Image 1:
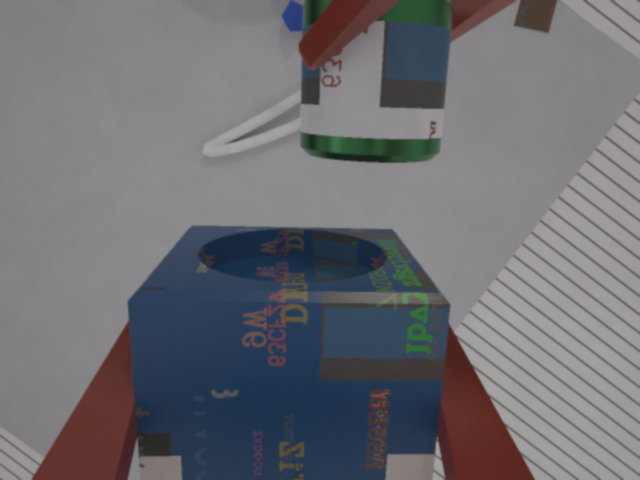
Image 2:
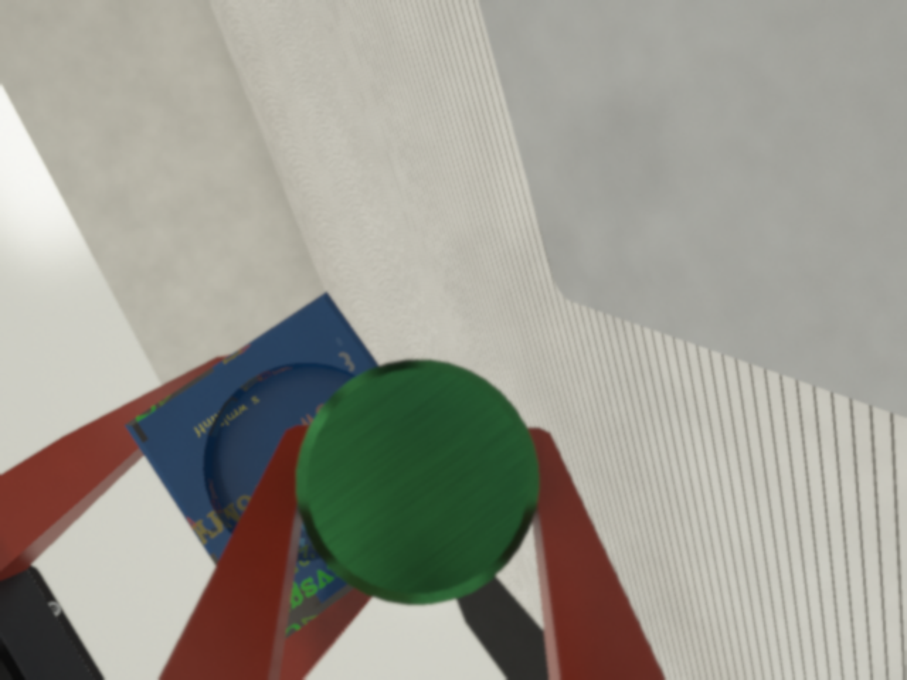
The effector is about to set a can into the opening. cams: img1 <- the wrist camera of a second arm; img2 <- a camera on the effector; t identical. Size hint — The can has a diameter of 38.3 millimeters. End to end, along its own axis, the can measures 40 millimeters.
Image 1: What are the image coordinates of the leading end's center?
[369, 155]
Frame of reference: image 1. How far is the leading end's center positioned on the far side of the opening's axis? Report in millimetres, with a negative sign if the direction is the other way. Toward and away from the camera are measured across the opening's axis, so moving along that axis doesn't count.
20
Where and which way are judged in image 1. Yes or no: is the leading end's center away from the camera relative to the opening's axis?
yes
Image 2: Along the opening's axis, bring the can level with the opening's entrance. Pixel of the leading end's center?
[418, 482]
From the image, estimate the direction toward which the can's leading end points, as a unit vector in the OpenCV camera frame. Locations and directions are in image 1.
[-0.03, 0.96, 0.27]
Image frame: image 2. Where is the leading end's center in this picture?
[418, 481]
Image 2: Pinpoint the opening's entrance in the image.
[303, 459]
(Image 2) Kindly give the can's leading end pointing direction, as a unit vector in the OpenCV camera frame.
[-0.05, 0.20, 0.98]
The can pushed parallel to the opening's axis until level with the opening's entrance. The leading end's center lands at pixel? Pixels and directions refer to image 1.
[364, 234]
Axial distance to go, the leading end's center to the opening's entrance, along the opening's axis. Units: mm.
23 mm
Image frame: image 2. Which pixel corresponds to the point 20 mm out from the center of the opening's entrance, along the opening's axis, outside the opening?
[289, 454]
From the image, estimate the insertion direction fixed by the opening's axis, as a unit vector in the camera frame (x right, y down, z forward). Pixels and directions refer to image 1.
[-0.03, 0.96, 0.26]
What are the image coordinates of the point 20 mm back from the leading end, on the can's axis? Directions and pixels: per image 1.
[373, 79]
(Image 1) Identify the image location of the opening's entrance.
[293, 251]
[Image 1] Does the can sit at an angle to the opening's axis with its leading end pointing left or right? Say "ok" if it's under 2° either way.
ok
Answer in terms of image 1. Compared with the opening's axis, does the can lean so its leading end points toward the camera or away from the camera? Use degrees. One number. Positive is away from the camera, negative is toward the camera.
0.3
